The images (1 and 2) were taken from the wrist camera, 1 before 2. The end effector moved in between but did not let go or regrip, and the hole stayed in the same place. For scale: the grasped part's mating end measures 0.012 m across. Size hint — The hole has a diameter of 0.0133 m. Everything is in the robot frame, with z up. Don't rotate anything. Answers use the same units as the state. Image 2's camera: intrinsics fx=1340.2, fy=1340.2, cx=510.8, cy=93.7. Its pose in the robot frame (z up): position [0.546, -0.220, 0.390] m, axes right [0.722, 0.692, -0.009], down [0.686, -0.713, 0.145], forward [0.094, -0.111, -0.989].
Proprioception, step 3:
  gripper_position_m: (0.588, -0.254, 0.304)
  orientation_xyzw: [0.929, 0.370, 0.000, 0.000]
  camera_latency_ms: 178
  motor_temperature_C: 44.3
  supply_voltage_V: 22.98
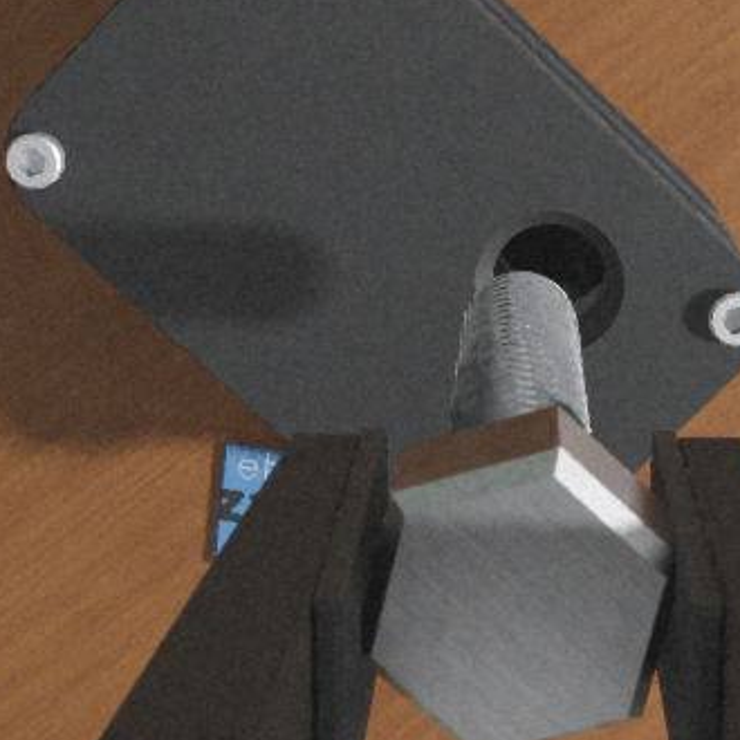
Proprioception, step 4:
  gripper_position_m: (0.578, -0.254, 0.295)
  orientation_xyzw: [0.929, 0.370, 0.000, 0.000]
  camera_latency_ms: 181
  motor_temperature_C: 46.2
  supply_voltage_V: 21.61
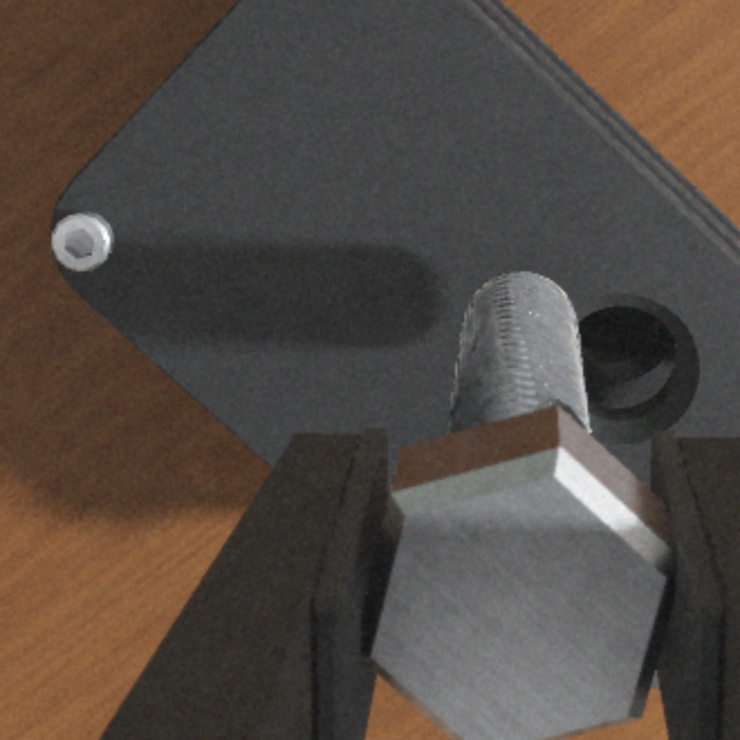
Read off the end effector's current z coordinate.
0.295 m
